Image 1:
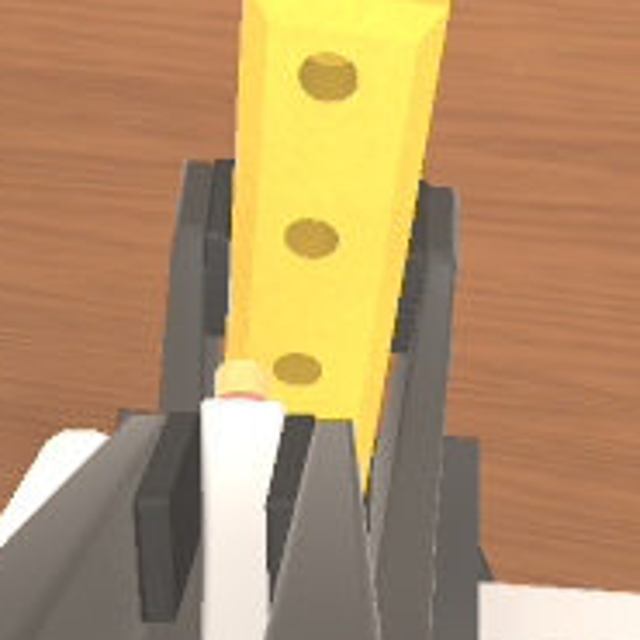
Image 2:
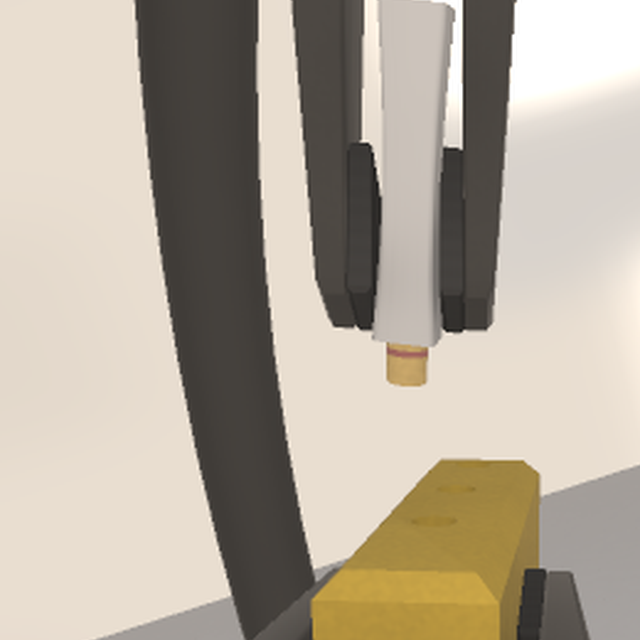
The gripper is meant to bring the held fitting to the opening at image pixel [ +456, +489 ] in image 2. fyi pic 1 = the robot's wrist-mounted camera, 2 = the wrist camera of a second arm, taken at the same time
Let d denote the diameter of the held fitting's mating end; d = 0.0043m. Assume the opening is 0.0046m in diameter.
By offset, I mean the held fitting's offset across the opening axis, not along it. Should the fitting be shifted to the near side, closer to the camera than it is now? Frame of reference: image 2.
No
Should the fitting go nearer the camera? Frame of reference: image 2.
No
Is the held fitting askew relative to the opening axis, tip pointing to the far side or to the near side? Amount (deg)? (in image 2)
far side, 9°
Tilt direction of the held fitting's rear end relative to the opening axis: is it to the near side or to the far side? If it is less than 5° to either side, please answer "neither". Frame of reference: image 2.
near side
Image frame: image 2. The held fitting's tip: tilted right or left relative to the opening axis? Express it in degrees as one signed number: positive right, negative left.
-3
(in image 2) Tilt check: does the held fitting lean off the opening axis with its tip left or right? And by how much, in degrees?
left, 3°
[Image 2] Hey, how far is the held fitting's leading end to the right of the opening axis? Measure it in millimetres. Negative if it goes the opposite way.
-5.2
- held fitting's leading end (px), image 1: (241,373)
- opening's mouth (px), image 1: (311,238)
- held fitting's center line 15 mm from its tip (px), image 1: (239,538)
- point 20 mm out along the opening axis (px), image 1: (296,418)
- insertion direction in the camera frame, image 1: [-0.03, -0.77, 0.63]
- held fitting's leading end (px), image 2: (406,381)
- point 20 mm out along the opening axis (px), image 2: (453,308)
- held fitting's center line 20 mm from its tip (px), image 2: (412,182)
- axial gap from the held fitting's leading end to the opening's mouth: 12.4 mm
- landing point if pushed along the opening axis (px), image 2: (409,495)
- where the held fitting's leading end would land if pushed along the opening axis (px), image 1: (254,267)
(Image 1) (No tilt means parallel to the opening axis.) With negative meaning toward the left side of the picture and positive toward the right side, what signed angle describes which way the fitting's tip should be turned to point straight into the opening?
+5°
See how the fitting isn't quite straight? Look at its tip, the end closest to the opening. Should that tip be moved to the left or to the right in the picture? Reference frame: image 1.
Right
